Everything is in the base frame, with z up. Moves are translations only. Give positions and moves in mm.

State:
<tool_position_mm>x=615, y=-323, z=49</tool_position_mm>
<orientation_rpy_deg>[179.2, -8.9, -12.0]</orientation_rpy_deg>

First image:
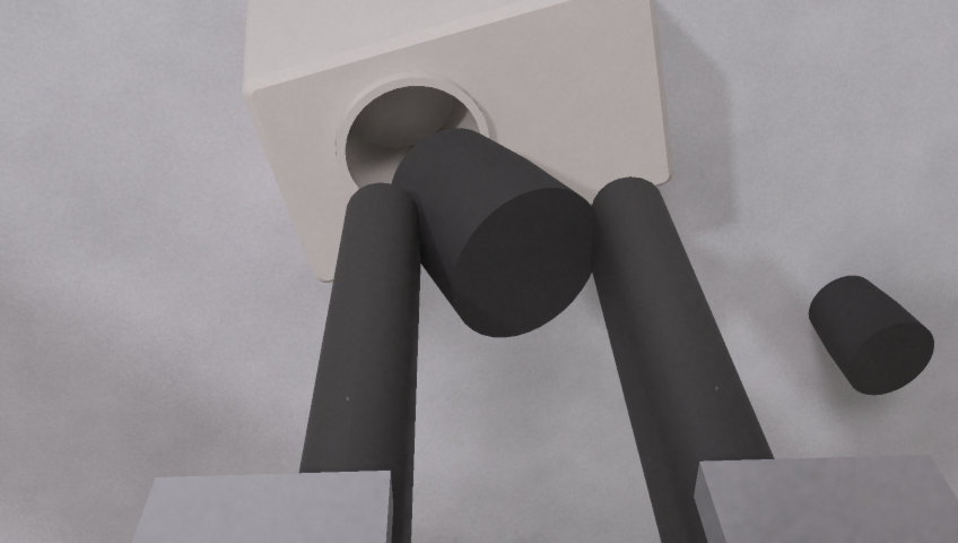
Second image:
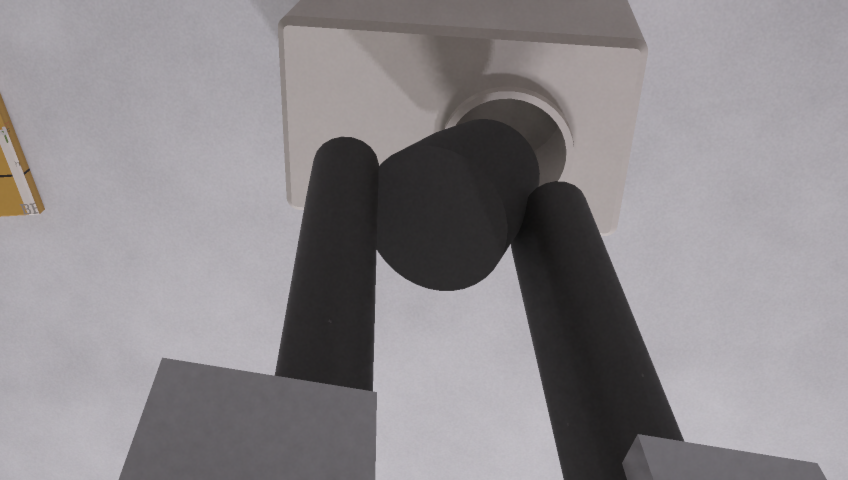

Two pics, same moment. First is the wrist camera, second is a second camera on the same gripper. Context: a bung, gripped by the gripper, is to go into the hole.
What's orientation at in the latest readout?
[179.2, -8.9, -12.0]
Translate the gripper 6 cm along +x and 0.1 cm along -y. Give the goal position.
x=675, y=-324, z=49
